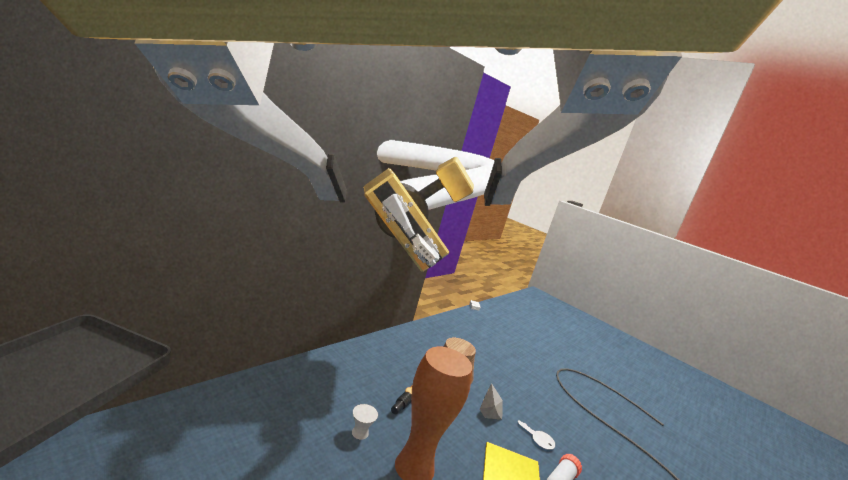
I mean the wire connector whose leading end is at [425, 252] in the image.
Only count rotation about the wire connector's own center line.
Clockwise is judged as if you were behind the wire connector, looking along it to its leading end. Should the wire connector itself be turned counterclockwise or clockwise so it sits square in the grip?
counterclockwise

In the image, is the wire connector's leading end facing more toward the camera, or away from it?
toward

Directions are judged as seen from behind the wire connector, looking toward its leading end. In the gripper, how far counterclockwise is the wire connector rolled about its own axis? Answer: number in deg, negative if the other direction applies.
-6
